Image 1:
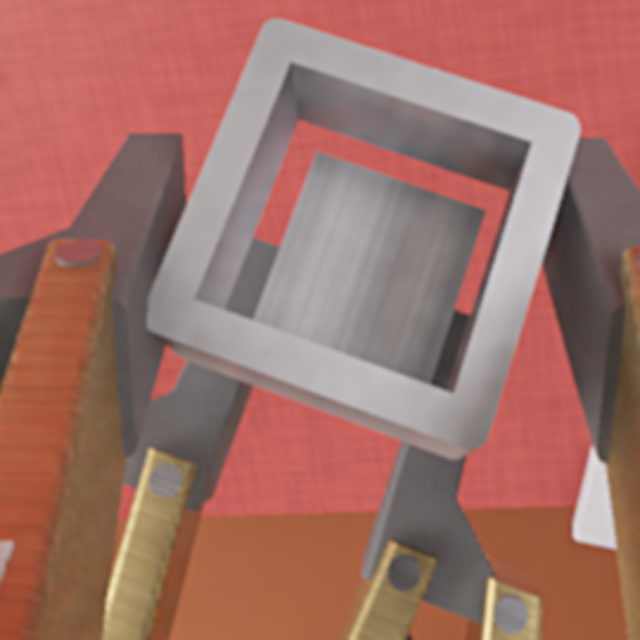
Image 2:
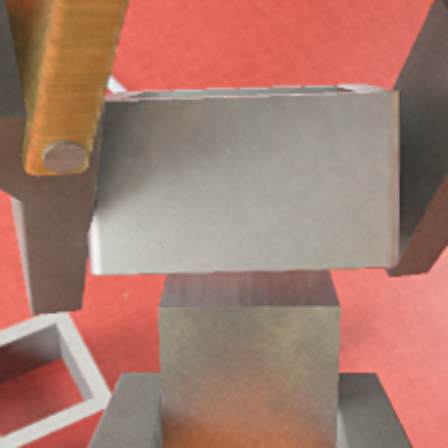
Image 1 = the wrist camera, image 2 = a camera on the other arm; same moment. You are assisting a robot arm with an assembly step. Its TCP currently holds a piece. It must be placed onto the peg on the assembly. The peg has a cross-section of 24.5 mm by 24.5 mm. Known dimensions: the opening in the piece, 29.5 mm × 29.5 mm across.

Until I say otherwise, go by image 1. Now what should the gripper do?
Swing the piece's tail end 4.3° toward the bottom of the picture, pivoting on its leading end. Then slide it straight on.
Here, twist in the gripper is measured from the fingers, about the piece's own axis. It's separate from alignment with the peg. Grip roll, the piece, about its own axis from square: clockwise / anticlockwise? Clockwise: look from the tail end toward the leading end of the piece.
Clockwise
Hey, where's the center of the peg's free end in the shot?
(371, 265)
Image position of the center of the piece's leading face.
(365, 259)
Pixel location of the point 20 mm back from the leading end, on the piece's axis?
(367, 221)
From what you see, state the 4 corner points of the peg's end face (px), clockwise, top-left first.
(316, 150), (486, 210), (429, 387), (252, 322)
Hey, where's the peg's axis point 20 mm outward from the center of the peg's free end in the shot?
(373, 242)
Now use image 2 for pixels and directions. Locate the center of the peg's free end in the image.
(248, 280)
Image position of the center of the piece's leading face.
(243, 244)
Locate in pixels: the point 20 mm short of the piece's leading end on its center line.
(239, 100)
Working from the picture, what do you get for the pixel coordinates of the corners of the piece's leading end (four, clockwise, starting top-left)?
(124, 225), (362, 218), (401, 268), (87, 277)
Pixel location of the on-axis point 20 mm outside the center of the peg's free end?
(248, 141)
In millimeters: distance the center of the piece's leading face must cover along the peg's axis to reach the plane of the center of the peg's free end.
5.5 mm
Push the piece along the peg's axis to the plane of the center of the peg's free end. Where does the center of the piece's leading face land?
(243, 280)
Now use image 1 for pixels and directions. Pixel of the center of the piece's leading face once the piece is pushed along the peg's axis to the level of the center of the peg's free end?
(365, 264)
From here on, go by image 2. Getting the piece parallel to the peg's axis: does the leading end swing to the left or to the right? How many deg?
Left, 1.4°
